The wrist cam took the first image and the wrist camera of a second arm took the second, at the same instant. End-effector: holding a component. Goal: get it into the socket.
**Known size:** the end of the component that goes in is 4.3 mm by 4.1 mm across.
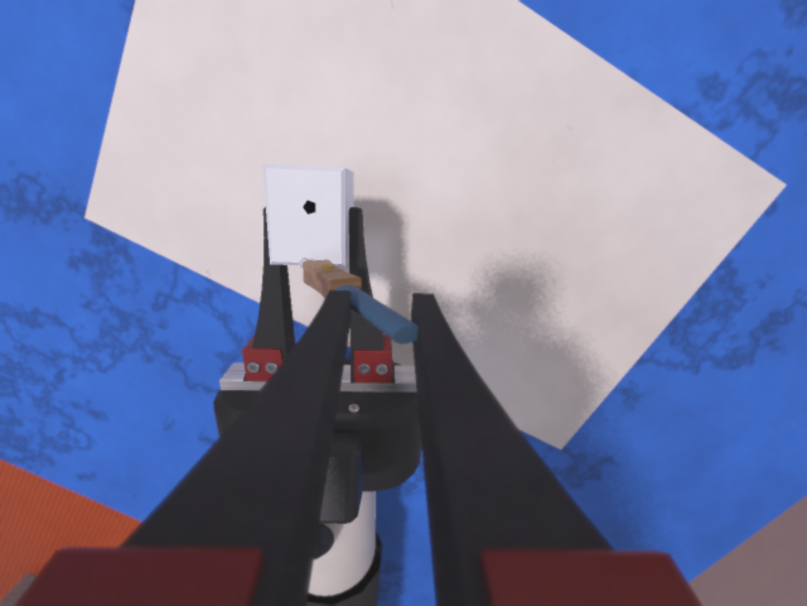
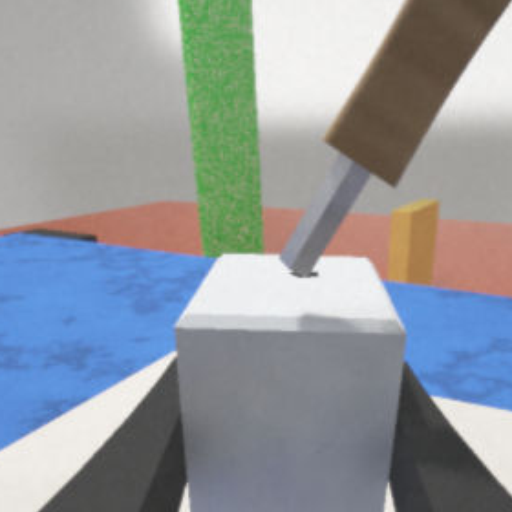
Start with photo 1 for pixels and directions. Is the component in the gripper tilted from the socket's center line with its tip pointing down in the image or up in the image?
Up

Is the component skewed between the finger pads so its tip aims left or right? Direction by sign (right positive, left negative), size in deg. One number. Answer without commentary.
-29

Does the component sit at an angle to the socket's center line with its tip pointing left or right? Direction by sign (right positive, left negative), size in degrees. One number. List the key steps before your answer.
Tip at [304, 262]
50 mm back along its center line: [365, 305]
If it were straight, that would be at [256, 307]
The difference has a component of 103.2 px right
At about 4.23 px/mm, that's 103.2 / 4.23 = 24.4 mm
Its tail end leans asin(24.4 / 50) = 29° that way, so its tip points left
Answer: -29

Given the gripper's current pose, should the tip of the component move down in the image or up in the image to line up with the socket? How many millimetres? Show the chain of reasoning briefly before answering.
Tip at [304, 262], socket at [309, 207]
Gap along the axis ≈ 5.8 mm
Pushed straight in, it lands at [307, 259]
Its miss has a component of 52.6 px down in the image
Scale that way ≈ 2.77 px/mm
Offset = 52.6 / 2.77 = 19.0 mm
Answer: Up, 19.0 mm

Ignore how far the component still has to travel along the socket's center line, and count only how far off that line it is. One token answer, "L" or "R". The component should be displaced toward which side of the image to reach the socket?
R
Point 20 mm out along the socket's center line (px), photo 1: [296, 210]
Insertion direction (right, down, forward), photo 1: [-0.03, -0.33, 0.94]
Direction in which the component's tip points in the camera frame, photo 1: [-0.51, -0.31, 0.80]
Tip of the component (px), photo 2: [294, 268]
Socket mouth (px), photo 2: [304, 273]
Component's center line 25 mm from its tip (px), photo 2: [418, 60]
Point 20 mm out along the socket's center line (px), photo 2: [309, 135]
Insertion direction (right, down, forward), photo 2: [-0.03, 0.90, 0.44]
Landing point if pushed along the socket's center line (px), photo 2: [293, 313]
